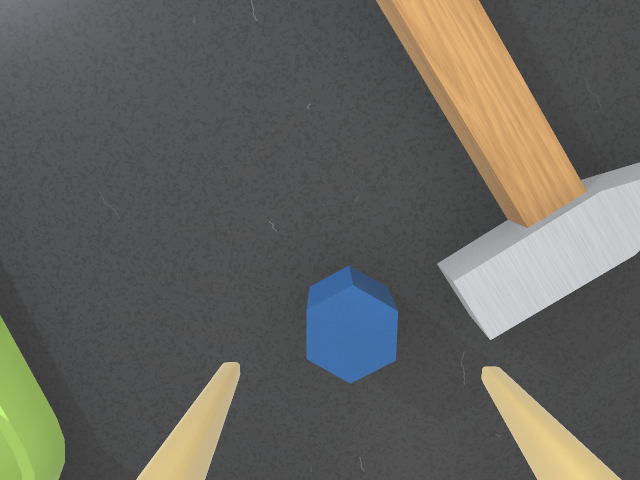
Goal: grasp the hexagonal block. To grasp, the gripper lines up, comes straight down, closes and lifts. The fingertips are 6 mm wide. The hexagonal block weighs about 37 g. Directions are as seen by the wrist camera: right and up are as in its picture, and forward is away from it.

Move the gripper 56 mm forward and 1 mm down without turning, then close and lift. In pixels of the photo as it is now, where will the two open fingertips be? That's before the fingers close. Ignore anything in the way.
(262, 336) and (435, 339)

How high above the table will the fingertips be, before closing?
36 mm

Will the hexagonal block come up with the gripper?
No.

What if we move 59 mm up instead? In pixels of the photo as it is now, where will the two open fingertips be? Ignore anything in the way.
(240, 170) and (481, 172)

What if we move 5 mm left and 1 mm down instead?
(224, 372) and (466, 376)
